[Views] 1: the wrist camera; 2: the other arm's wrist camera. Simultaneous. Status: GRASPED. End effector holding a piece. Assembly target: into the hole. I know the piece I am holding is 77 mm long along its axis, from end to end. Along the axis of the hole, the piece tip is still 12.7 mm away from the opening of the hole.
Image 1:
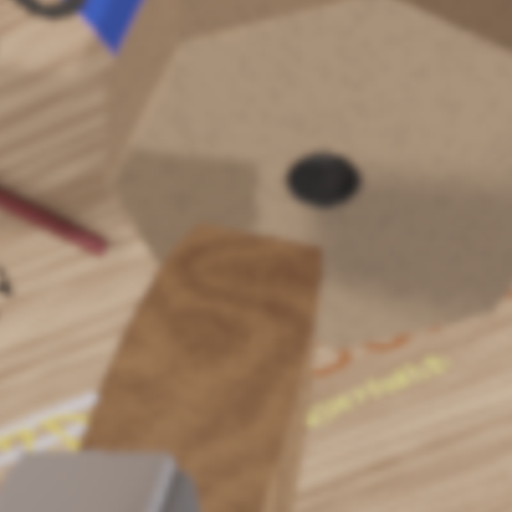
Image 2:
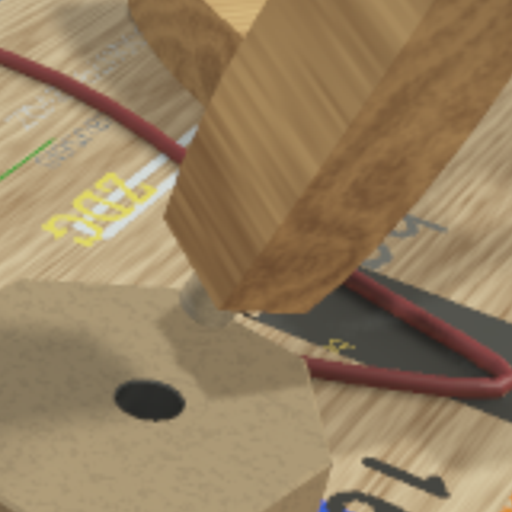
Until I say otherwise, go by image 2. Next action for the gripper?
Swing the piece's tail end 19° left, pivoting on its tip. Move the piece 5.0 mm left and 6.9 mm to the near side. Then guide it straight in.
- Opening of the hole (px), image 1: (323, 181)
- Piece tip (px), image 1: (268, 261)
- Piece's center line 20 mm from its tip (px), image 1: (239, 349)
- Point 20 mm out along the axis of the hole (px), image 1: (335, 290)
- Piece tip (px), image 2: (204, 308)
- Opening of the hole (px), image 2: (149, 399)
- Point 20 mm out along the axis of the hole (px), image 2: (172, 284)
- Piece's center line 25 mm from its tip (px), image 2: (295, 174)
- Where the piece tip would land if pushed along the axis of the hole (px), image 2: (188, 379)
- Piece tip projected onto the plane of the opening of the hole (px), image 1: (262, 193)
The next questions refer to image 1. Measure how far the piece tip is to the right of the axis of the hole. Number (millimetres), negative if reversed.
-8.3
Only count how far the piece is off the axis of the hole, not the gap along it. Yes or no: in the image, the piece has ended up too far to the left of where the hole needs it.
Yes
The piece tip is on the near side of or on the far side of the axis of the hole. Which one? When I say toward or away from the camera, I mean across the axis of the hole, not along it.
Far side
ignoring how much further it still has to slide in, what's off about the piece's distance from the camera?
it's too far
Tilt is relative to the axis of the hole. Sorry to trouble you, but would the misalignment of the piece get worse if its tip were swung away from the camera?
Yes
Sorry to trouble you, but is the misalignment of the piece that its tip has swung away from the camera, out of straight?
Yes
